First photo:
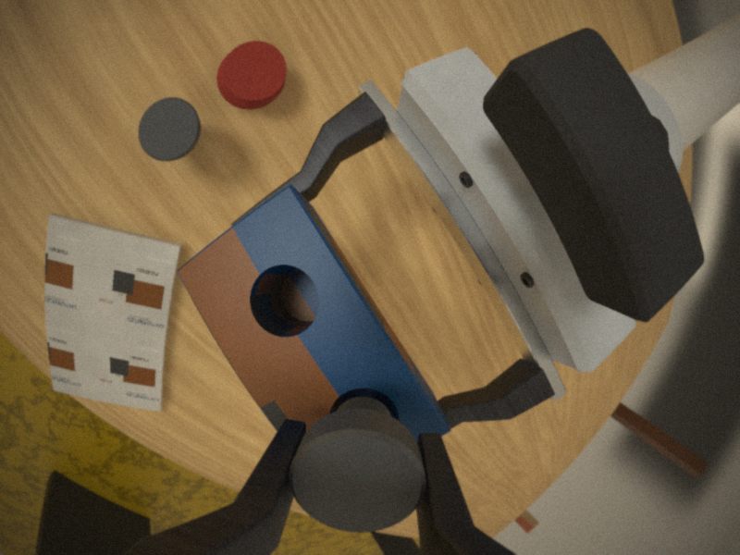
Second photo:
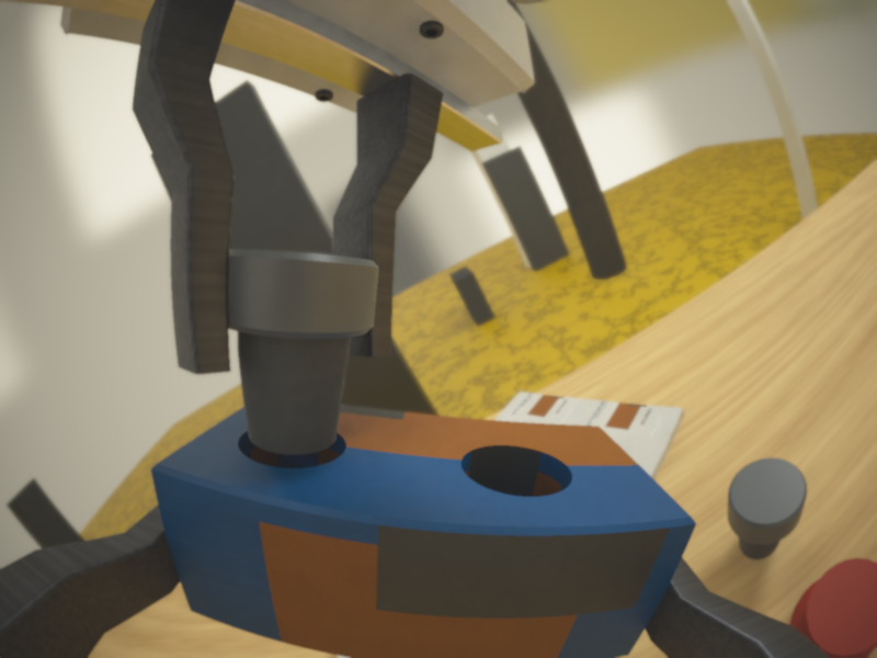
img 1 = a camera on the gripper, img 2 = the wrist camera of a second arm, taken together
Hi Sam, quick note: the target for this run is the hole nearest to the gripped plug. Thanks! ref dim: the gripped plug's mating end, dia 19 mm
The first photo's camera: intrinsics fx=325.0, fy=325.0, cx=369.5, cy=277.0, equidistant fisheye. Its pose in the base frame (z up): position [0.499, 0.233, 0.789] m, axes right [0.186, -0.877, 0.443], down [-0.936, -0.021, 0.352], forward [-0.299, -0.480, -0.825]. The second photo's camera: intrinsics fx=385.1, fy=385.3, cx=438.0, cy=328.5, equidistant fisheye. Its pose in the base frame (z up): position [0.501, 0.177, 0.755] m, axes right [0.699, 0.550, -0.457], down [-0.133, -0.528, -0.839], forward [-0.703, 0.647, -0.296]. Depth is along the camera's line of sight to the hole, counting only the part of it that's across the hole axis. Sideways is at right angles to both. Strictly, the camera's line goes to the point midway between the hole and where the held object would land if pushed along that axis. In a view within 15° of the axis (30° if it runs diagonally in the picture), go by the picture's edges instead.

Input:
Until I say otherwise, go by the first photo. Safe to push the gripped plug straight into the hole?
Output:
Yes. It's lined up and straight, so slide it straight in.
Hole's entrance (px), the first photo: [363, 420]
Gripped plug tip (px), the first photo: [362, 422]
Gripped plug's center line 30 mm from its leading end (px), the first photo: [356, 486]
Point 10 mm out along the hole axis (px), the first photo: [362, 436]
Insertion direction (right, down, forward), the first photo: [0.02, -0.01, 1.00]
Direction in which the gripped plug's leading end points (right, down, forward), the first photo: [0.02, -0.01, 1.00]
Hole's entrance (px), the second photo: [292, 442]
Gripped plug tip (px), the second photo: [292, 434]
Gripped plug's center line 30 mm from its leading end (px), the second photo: [298, 262]
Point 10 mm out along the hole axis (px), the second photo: [291, 389]
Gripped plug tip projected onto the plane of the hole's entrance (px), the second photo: [292, 441]
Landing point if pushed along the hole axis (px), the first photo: [363, 420]
